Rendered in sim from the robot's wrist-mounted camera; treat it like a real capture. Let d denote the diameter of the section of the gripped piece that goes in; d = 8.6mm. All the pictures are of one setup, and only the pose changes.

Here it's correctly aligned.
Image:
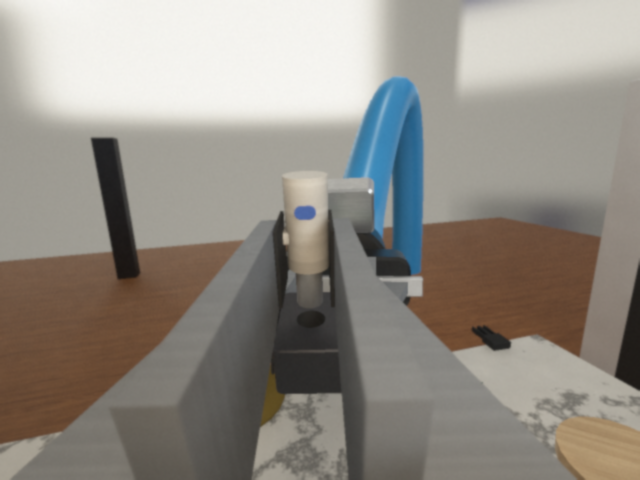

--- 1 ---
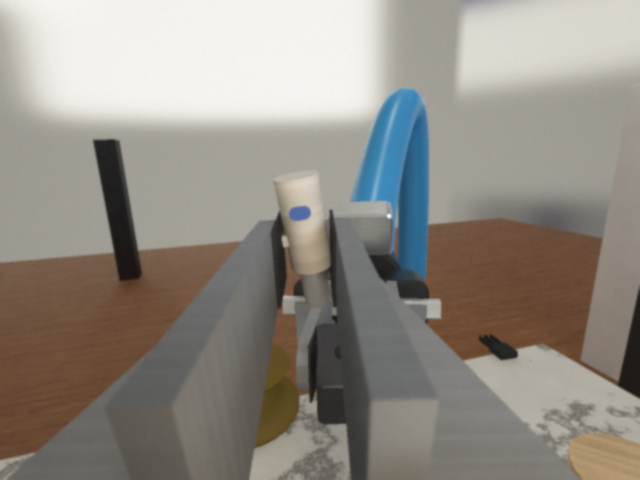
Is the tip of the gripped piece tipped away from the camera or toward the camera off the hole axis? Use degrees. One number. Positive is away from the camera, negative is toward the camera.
0
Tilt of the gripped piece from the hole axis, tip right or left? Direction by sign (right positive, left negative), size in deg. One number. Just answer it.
7
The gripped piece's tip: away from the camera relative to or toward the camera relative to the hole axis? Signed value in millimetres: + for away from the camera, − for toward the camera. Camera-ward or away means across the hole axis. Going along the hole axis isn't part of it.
-3

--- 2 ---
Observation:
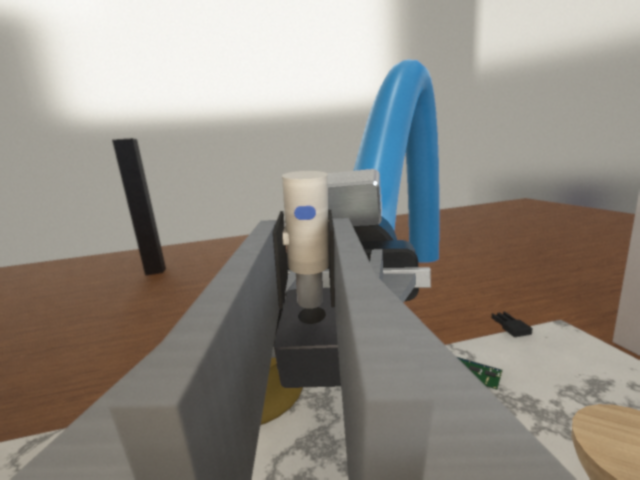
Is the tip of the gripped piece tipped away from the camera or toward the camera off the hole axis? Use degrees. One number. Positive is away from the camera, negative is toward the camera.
-1
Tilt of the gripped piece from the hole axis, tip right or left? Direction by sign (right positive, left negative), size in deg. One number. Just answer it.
-4
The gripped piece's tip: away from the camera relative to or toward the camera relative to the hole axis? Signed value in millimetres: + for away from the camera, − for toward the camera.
-3

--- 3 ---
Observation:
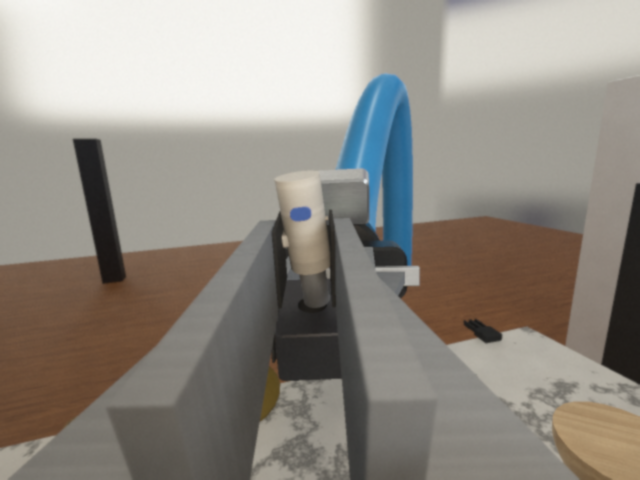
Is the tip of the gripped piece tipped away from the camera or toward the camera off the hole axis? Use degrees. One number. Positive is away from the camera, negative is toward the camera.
1
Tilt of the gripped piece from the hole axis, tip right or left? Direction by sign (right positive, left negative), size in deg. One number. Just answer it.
6
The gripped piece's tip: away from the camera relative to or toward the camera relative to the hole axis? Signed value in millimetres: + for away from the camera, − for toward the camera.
1

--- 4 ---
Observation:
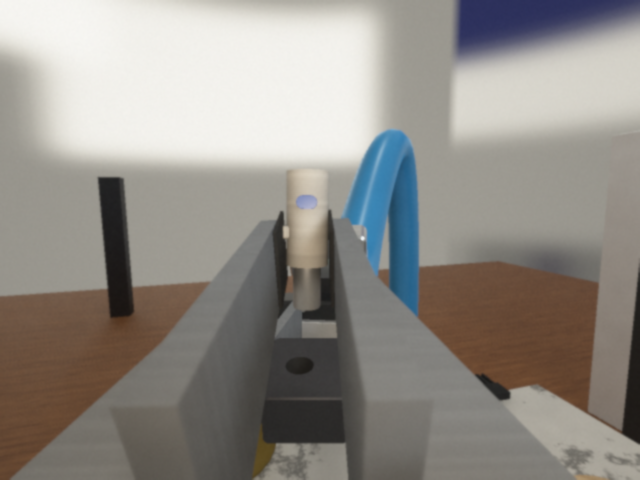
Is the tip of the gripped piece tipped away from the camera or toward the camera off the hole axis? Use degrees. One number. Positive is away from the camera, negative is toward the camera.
-8
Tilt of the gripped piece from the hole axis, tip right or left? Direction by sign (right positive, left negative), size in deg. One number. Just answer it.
-2
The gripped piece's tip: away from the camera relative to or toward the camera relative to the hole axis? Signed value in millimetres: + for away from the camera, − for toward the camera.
-4

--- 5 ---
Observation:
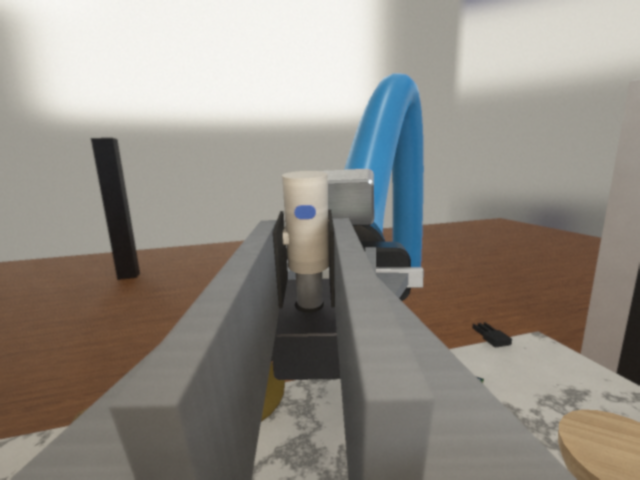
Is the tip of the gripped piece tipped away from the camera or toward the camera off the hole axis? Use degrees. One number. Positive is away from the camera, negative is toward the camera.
-1
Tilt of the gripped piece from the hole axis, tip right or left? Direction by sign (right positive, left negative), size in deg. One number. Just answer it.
0

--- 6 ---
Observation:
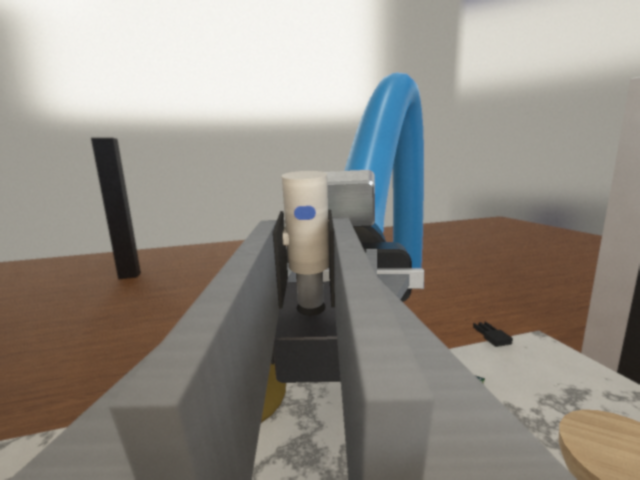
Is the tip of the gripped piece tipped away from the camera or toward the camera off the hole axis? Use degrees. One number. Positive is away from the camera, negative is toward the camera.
0
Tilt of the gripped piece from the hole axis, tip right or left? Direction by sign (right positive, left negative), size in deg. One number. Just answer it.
0
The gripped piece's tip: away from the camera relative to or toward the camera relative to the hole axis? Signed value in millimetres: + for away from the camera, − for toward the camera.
0

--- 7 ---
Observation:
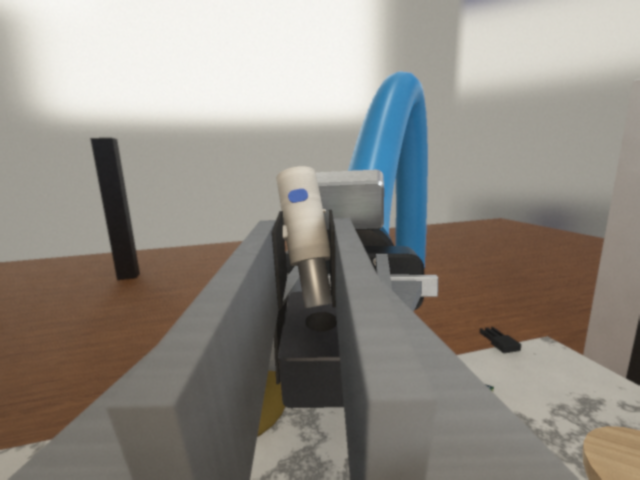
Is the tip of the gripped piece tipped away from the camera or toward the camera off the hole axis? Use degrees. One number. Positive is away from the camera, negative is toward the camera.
-33
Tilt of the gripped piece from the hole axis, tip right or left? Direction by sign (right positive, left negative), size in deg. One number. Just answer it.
8
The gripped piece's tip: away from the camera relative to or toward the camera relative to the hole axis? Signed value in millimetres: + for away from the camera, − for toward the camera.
1
